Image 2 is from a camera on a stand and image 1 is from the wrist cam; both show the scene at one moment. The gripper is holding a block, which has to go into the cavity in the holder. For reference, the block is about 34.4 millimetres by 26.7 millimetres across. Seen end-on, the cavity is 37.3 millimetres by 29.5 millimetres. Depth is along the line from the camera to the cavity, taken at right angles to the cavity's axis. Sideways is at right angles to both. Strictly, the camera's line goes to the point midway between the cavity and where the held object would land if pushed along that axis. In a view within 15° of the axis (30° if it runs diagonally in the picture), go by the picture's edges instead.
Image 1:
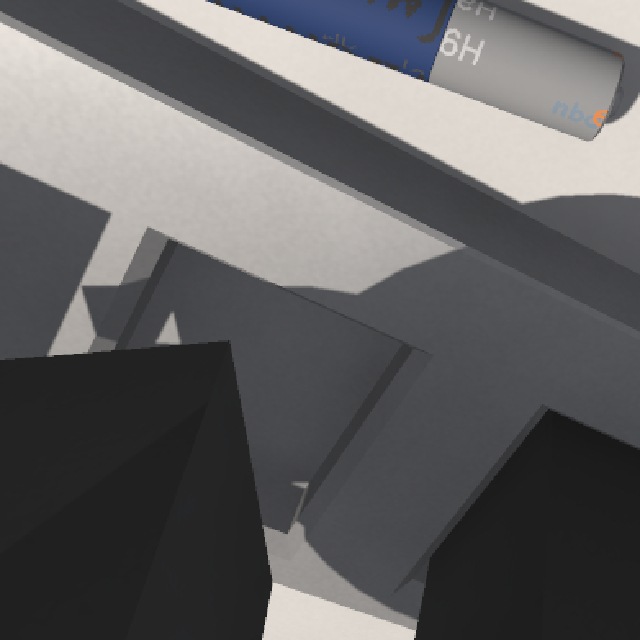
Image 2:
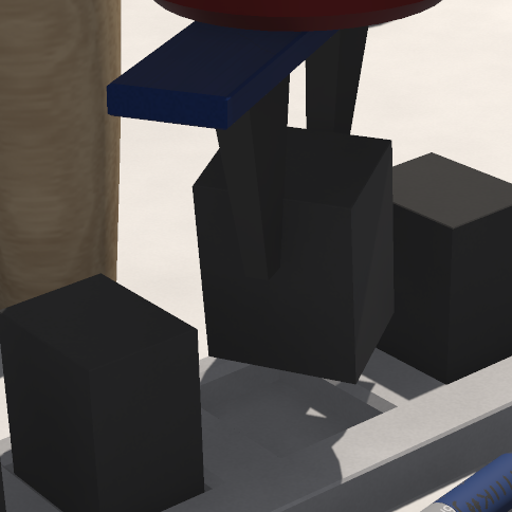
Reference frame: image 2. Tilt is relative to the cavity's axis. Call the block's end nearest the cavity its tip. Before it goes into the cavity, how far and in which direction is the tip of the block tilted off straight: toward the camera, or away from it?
9.8° away from the camera

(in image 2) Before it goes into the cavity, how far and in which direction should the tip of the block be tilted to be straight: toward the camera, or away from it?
9.8° toward the camera

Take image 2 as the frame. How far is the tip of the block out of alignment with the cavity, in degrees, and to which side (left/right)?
2.1 degrees, right

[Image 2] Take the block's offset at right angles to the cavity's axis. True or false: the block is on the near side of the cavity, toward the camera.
False

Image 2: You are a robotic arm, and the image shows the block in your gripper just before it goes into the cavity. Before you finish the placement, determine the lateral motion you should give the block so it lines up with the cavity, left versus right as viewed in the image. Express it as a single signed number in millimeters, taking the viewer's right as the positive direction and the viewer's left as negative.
-5 mm

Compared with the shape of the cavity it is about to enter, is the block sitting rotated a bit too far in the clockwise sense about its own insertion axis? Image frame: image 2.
No

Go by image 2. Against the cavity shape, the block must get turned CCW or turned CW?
CW

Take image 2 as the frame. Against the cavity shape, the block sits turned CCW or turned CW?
CCW
